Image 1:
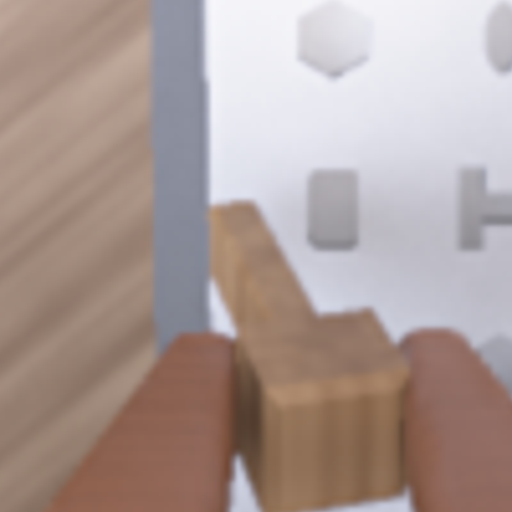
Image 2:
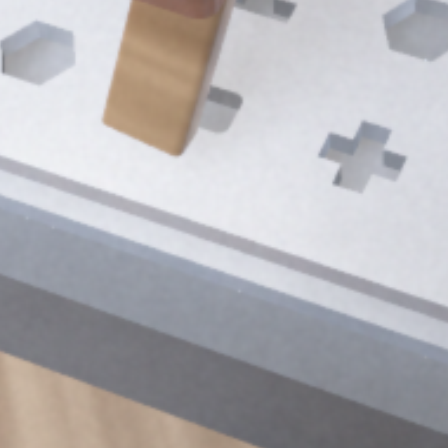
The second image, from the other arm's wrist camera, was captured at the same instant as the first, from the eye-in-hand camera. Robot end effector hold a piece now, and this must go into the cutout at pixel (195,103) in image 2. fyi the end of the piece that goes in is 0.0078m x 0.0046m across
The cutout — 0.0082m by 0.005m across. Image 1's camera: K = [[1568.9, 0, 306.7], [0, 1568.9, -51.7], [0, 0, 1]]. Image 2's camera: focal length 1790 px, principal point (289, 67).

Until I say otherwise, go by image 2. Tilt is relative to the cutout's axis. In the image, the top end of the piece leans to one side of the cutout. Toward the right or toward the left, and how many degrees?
Toward the right, 17°

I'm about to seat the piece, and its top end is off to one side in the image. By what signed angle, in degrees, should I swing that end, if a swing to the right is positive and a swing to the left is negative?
-17°

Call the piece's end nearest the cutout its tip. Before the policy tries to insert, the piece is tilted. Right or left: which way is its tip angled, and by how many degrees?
Left, 17 degrees

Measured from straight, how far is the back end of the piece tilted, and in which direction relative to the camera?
8°, away from the camera

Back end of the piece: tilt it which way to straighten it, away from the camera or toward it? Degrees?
Toward the camera, 8°

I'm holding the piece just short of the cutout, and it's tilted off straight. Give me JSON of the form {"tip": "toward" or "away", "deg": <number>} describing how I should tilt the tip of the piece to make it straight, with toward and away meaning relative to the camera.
{"tip": "away", "deg": 8}

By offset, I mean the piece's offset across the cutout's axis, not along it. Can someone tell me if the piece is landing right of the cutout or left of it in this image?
It's landing left of it.

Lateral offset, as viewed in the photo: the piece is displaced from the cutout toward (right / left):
Left

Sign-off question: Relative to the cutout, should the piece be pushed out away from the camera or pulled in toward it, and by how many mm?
Out away from the camera, 8.3 mm

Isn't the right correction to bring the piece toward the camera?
No
